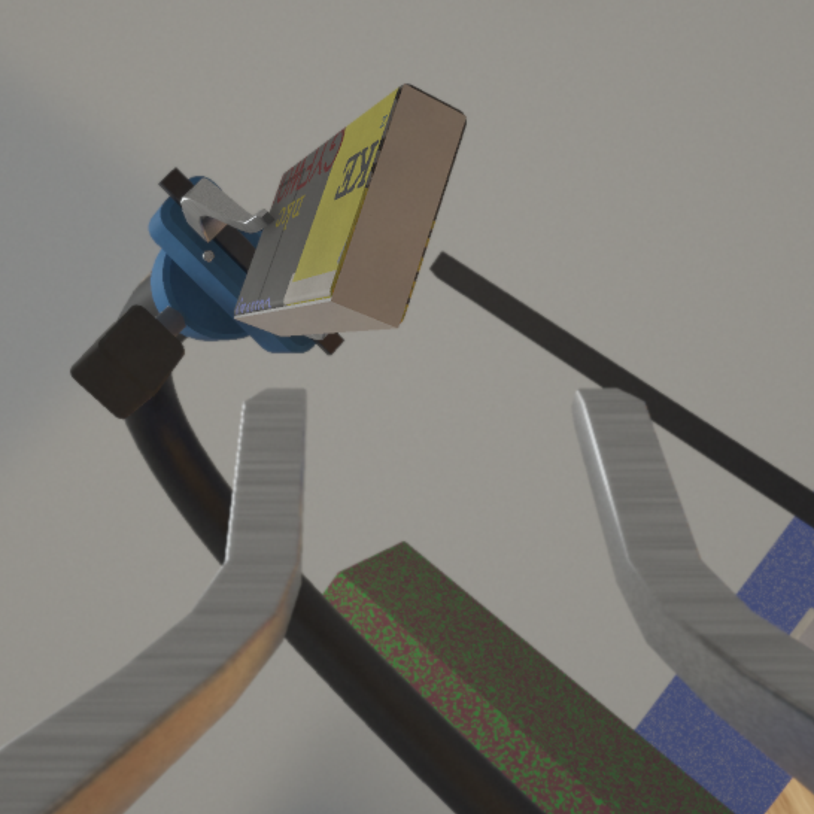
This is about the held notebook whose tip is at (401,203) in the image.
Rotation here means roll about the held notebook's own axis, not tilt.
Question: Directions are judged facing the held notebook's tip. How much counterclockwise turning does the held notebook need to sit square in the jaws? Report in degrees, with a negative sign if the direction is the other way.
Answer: -24

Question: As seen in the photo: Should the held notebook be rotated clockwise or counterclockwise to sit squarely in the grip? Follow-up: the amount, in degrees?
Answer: Clockwise, 24°

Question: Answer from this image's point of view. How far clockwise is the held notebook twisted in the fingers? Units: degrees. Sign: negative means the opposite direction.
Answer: -24
